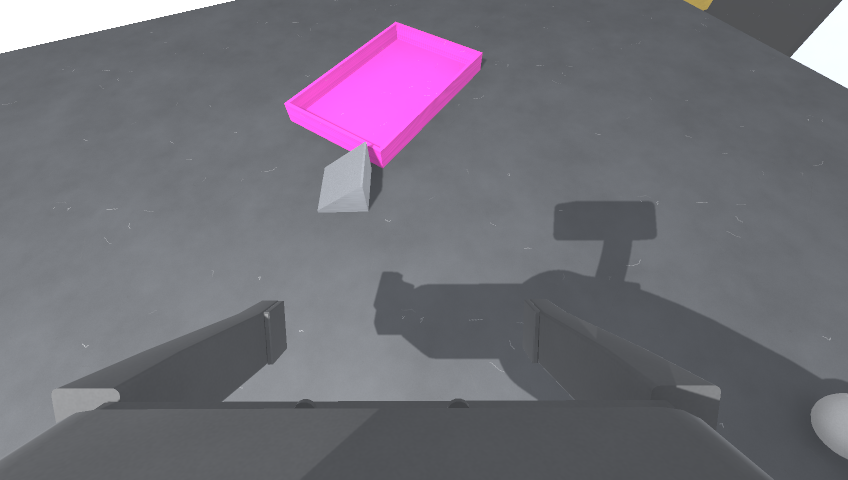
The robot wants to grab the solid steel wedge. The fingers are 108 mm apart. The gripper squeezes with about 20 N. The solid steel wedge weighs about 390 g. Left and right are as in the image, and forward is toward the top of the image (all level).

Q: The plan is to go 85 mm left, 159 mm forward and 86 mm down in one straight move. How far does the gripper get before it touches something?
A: All the way
